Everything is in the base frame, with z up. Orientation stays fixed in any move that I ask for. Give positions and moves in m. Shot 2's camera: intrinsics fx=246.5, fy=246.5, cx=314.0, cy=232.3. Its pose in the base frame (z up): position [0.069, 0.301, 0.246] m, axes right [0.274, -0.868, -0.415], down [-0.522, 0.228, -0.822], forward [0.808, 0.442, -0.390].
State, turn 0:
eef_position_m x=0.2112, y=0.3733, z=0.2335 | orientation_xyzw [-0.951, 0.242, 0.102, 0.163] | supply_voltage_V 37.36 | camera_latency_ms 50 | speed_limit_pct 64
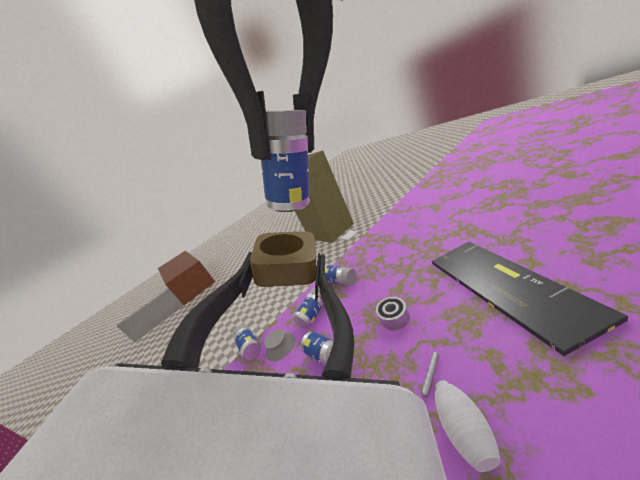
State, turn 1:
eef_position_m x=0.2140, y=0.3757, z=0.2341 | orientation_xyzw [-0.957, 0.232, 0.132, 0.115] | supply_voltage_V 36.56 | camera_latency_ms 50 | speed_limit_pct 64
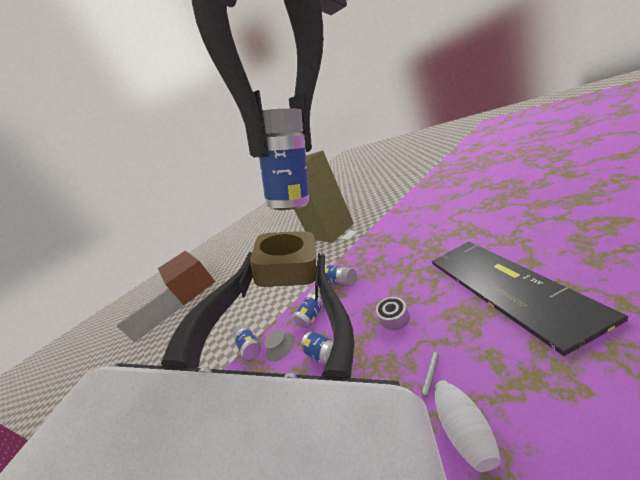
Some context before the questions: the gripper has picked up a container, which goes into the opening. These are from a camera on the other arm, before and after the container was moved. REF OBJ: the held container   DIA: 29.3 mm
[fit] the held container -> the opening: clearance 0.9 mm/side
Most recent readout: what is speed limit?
64%
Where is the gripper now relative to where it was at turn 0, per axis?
x=0.0028, y=0.0024, z=0.0006
